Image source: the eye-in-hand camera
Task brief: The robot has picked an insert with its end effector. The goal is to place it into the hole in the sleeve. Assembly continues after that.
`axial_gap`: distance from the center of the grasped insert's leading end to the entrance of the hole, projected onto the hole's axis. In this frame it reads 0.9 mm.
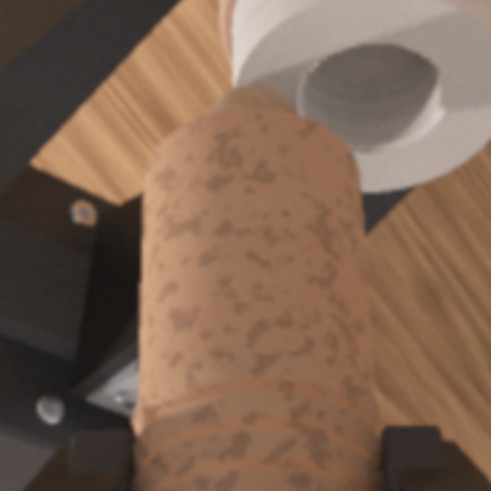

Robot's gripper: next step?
Move the insert 13.5 mm right. Then guide it straight in.
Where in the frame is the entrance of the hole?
[372, 100]
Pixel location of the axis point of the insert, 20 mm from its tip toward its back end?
[254, 257]
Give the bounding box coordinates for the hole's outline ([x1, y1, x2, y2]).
[301, 47, 443, 149]
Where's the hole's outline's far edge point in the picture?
[371, 149]
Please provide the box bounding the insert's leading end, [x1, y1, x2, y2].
[211, 85, 292, 143]
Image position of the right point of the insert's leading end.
[292, 112]
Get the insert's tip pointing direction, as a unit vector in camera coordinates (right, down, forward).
[-0.02, -0.88, 0.48]
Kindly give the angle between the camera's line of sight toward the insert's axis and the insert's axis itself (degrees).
46
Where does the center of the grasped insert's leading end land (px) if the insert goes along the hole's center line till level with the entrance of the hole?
[251, 109]
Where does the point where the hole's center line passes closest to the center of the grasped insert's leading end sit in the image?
[372, 106]
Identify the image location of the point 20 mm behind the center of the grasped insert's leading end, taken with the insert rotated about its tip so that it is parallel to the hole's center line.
[254, 259]
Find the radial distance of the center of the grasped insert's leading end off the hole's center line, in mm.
13.5
